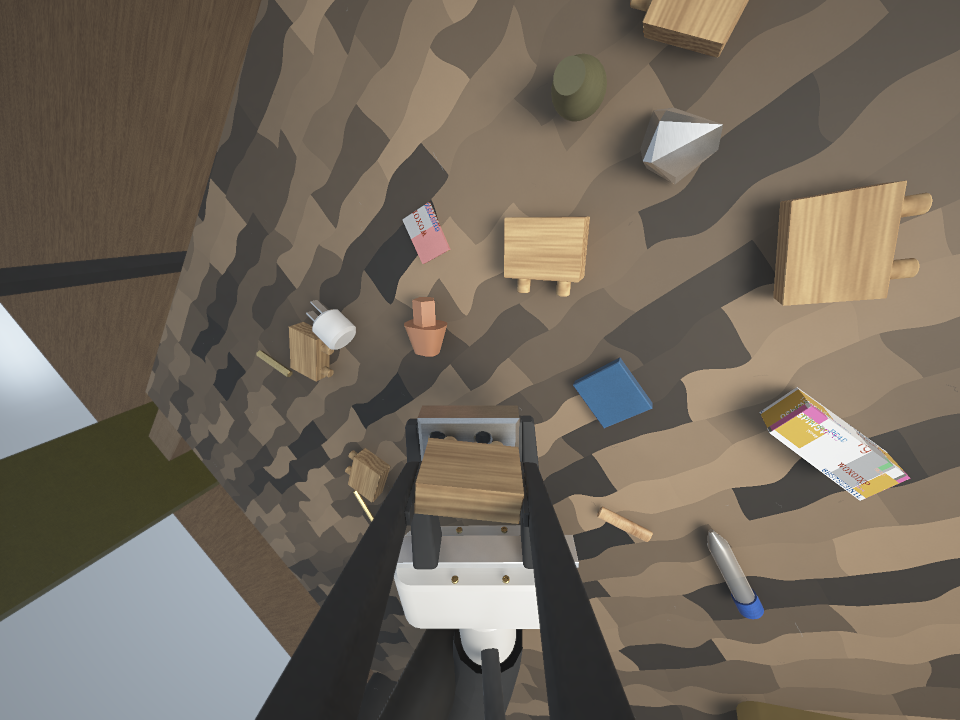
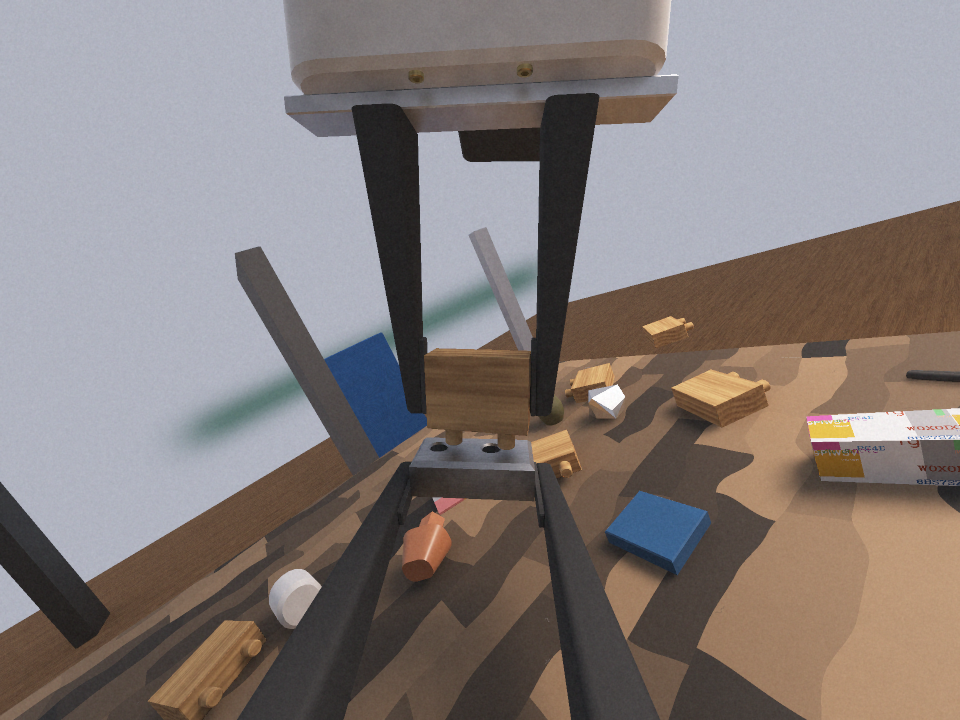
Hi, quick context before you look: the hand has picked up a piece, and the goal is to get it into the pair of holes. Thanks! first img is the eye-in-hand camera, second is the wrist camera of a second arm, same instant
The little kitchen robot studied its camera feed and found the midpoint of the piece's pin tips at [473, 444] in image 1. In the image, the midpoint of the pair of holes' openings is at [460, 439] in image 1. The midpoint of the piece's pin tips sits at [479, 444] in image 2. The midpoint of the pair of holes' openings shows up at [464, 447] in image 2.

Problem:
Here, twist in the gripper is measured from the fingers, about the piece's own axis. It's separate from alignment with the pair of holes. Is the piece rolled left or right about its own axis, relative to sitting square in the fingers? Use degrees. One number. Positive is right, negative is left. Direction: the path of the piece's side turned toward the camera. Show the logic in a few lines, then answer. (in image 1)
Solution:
Across its leading end, its midline runs from [443, 441] to [503, 447]
Square in the fingers, that would run from [443, 444] to [503, 444]
So it's rolled about 7° right
=> 7
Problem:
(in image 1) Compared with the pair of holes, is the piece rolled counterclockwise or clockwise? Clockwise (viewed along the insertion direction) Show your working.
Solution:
Across its leading end, its midline runs from [443, 441] to [503, 447]
Matched to the pair of holes, that would run from [443, 444] to [503, 444]
So it's rolled about 7° clockwise
=> Clockwise
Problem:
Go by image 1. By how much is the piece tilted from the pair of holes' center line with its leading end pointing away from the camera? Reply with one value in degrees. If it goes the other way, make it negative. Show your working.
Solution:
If it were straight, the piece would be seen about 34° from end-on
It's seen about 34° from end-on
Its back end leans 34 - 34 = 0°
=> 0
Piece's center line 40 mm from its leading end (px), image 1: [468, 500]
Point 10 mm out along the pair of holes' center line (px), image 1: [458, 450]
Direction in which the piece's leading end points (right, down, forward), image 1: [0.03, -0.35, 0.93]
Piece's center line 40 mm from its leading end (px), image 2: [478, 357]
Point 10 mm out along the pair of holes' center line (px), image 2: [464, 426]
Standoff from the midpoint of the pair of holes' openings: 2.4 mm
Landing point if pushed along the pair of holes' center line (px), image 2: [479, 449]
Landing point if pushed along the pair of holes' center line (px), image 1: [473, 441]
